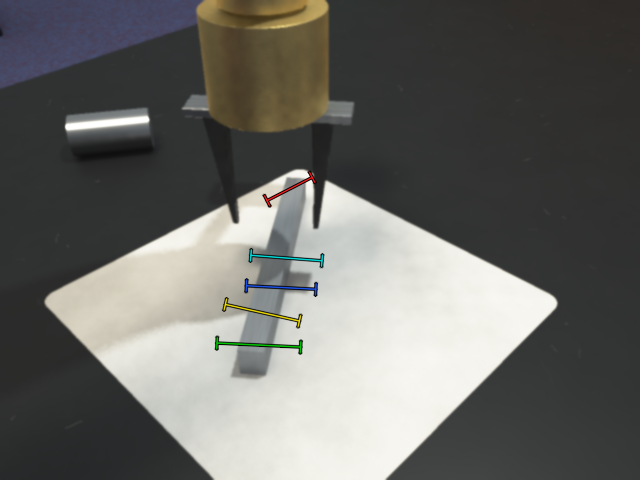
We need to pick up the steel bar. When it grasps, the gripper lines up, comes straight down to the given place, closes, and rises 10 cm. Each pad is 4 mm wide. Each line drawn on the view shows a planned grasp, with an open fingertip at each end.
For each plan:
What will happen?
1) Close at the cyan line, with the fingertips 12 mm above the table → It's held firmly, and lifts cleanly.
